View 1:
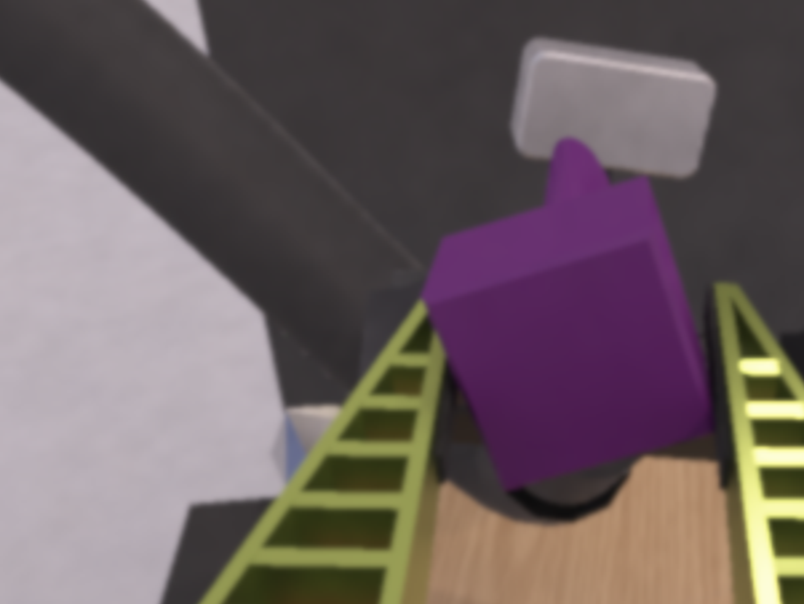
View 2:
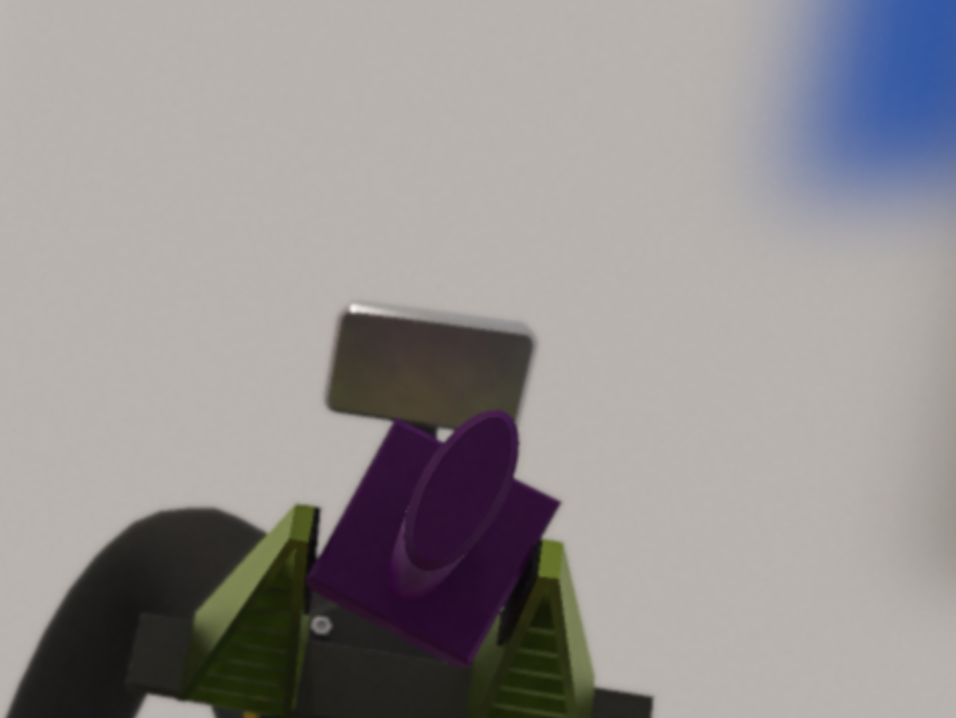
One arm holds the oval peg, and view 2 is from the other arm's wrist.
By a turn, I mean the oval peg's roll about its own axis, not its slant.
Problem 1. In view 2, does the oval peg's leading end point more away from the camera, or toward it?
Toward
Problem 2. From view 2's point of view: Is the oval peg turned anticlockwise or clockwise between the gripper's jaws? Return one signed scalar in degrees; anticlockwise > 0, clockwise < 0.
-19
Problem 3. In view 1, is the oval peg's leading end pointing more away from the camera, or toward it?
Away
